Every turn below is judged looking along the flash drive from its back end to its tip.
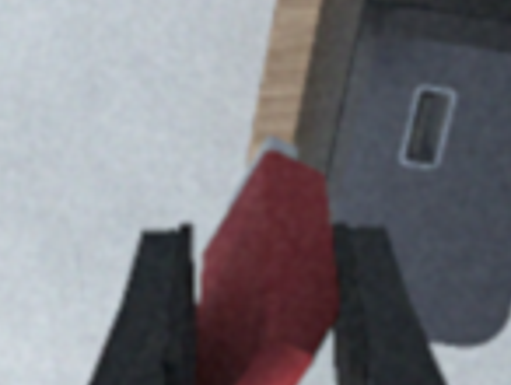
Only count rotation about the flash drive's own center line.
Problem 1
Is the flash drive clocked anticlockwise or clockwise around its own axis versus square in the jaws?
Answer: Clockwise
